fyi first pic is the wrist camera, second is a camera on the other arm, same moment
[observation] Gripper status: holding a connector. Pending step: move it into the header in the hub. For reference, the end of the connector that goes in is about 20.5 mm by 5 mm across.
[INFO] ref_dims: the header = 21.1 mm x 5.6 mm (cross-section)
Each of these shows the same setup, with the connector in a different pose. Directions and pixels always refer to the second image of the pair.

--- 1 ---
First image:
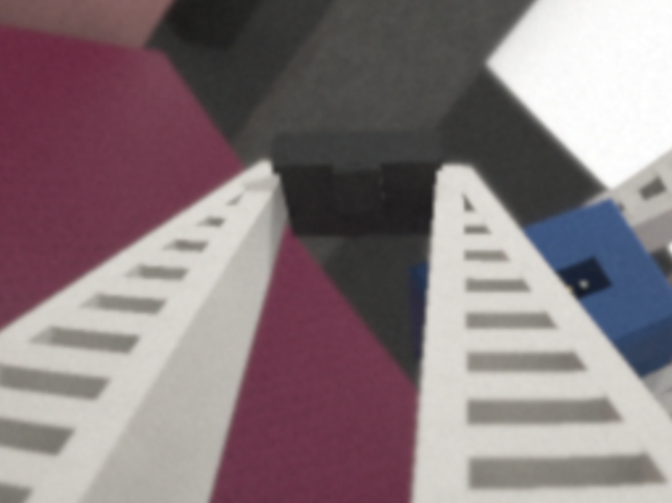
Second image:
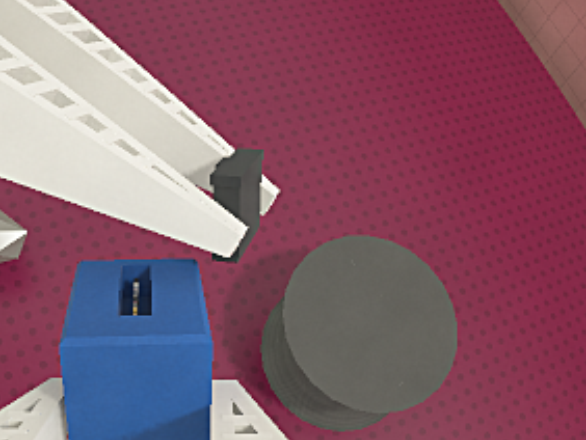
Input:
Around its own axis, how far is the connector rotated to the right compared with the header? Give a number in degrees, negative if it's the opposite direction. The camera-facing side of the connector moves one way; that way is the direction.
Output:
-19.7
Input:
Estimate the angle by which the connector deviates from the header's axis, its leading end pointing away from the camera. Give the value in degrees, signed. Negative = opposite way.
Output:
0.0
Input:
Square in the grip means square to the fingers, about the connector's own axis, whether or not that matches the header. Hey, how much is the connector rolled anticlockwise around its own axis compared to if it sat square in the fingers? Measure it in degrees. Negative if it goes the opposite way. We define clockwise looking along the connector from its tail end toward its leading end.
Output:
3.5
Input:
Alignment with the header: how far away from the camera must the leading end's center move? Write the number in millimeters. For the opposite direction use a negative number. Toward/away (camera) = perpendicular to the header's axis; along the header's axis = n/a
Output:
-18.8
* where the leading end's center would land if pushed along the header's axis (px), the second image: (237, 248)

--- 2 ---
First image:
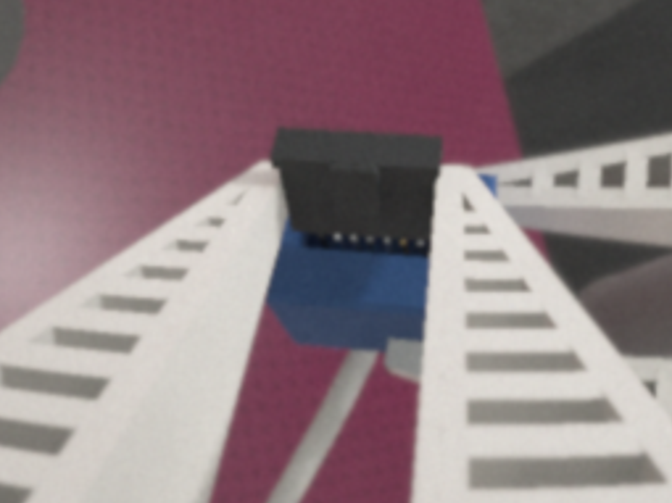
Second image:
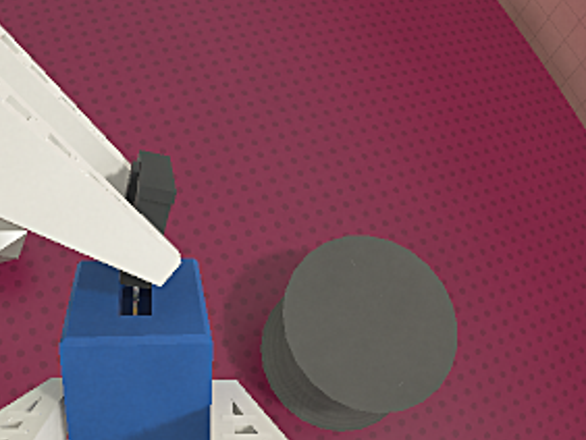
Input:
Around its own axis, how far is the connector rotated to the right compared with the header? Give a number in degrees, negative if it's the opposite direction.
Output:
0.9
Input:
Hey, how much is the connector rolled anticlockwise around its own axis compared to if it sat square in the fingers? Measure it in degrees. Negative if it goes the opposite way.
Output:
-2.8
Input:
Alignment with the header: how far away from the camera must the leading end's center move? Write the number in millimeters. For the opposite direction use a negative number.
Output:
-0.1
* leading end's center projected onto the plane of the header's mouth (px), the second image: (135, 288)

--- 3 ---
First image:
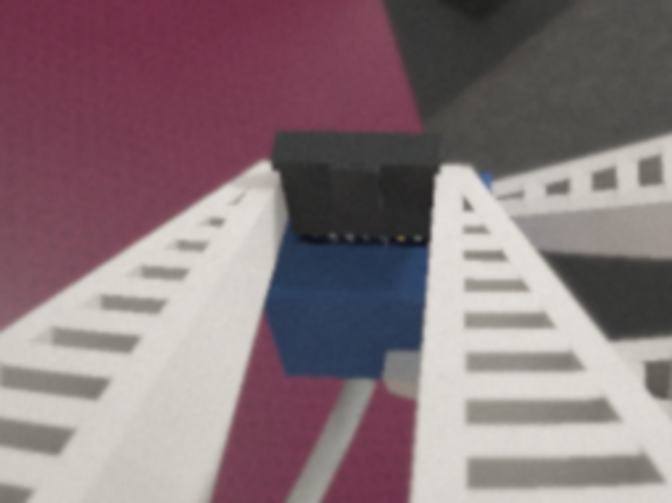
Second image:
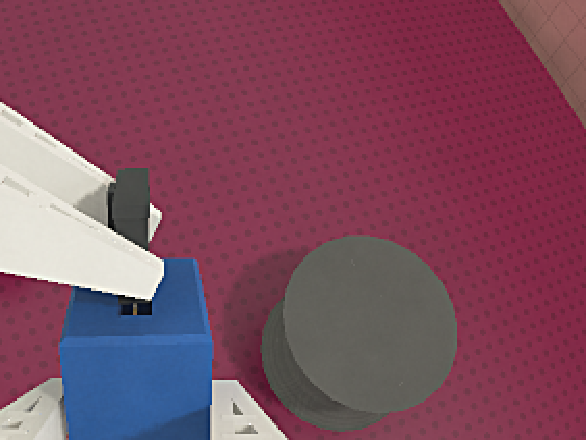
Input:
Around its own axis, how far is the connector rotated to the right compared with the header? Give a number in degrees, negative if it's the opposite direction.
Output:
0.0
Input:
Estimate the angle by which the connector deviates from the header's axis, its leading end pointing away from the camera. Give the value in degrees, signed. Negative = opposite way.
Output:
0.0
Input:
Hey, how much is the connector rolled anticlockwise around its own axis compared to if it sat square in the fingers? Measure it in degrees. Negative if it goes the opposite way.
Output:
0.0
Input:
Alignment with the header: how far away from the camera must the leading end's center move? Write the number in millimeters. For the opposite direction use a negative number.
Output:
0.0
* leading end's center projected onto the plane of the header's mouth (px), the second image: (135, 288)

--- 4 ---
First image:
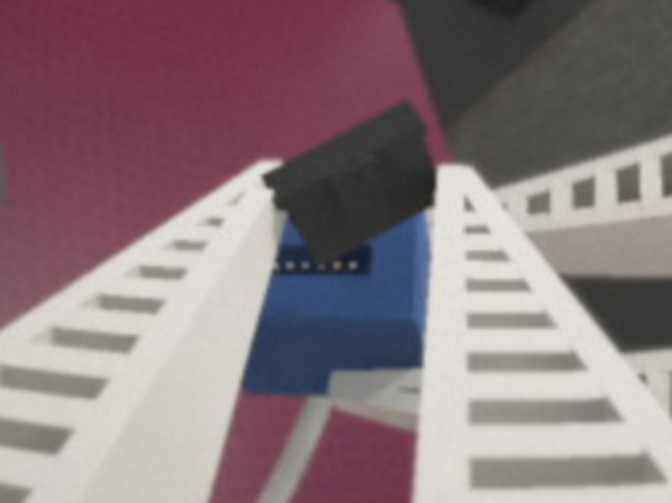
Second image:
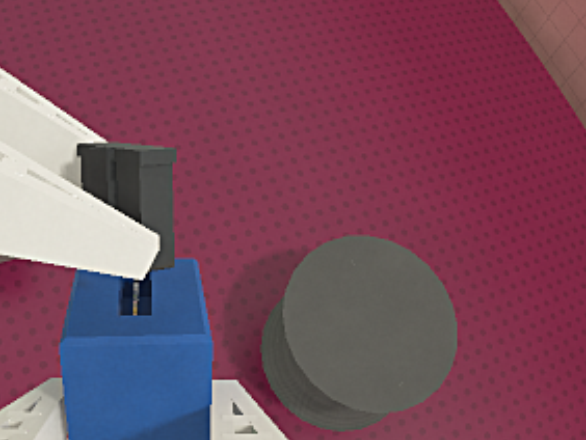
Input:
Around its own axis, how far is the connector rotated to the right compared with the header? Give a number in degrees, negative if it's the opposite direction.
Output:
27.7
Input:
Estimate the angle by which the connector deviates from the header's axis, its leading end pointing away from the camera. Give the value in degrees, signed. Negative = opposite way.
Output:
-9.0
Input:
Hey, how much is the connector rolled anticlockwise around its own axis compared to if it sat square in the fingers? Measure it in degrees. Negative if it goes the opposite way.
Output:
27.8
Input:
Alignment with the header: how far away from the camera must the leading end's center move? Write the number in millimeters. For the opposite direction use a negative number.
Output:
12.7
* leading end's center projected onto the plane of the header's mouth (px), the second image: (129, 322)

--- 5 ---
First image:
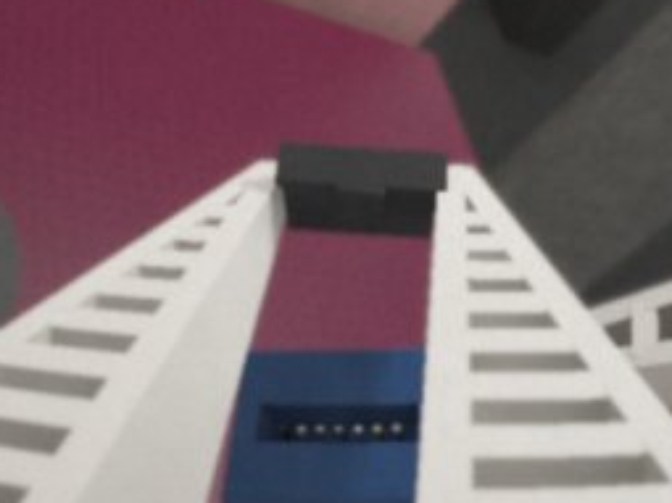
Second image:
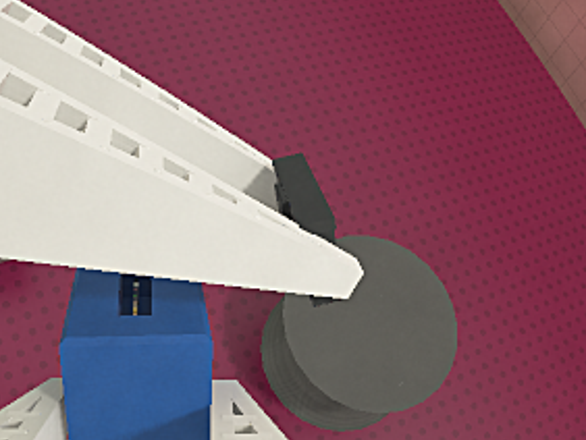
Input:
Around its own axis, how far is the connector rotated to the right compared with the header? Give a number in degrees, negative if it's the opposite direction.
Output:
0.0
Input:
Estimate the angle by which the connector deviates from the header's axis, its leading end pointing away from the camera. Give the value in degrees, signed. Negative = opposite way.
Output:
14.2
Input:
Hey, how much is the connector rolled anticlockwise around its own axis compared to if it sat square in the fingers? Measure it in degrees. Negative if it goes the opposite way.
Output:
0.0
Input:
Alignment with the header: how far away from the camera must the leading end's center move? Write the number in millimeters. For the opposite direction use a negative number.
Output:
-2.1
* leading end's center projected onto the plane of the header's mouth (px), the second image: (312, 287)
